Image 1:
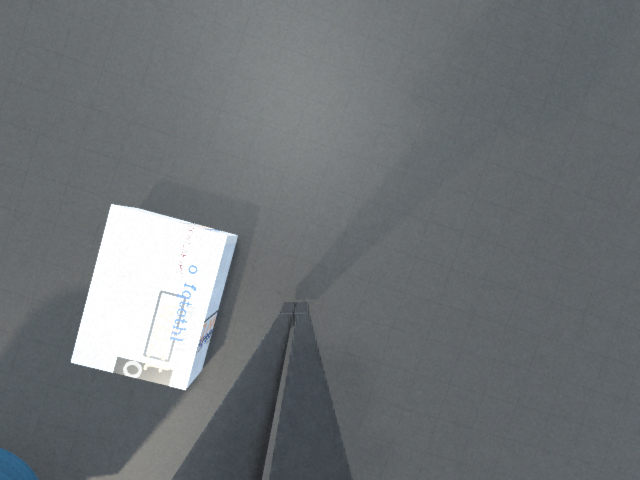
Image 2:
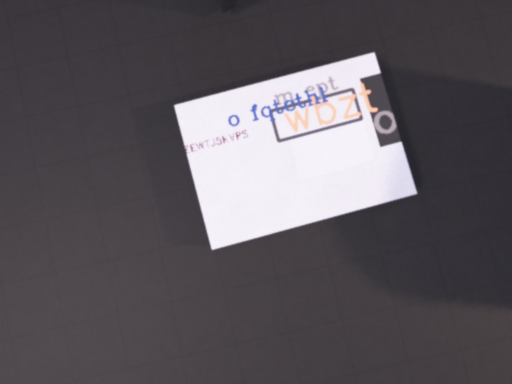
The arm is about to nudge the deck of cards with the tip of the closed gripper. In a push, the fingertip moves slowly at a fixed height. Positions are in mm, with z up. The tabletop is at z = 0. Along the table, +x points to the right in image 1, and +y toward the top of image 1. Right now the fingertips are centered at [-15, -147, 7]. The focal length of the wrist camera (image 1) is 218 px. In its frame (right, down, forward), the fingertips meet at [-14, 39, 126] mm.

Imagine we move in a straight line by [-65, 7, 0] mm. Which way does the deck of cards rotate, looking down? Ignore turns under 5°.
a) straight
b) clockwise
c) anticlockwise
a

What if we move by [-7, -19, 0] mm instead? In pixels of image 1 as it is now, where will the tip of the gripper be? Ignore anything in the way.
[283, 340]
